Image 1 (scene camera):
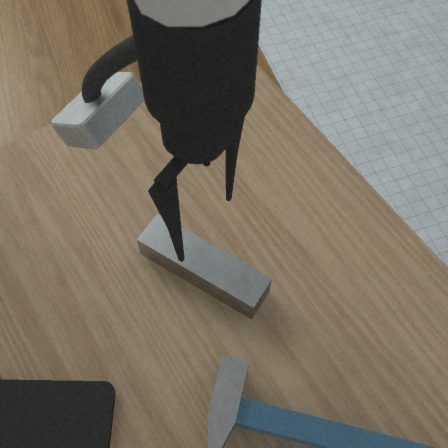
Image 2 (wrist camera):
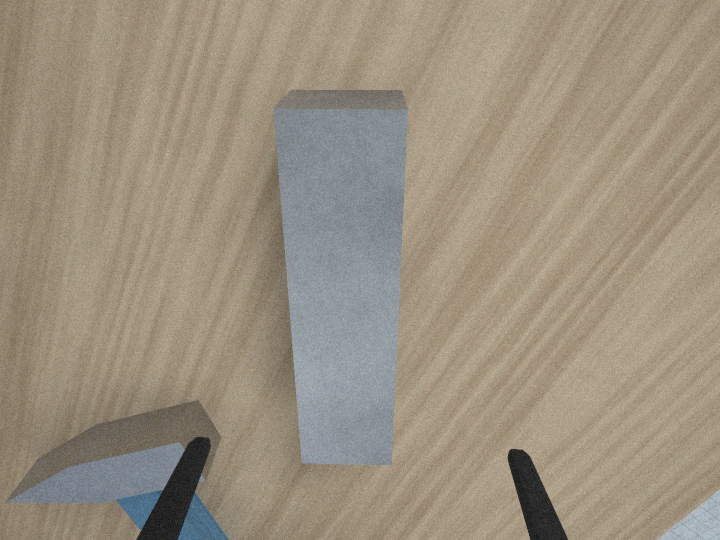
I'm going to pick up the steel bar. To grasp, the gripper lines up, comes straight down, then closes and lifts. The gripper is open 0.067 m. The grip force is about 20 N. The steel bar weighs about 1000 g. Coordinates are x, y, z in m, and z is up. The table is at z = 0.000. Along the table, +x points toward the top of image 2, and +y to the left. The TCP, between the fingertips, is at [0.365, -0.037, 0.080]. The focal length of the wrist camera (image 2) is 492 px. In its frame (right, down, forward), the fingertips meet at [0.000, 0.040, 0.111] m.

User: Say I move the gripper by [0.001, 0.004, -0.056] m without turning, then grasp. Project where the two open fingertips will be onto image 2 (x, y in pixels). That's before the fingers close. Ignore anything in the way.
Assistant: [247, 306] and [454, 313]

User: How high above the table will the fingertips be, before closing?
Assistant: 0.024 m

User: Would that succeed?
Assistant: Yes.

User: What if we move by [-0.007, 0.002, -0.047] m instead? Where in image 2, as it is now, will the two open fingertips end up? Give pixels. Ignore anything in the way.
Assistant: [252, 342] and [464, 350]
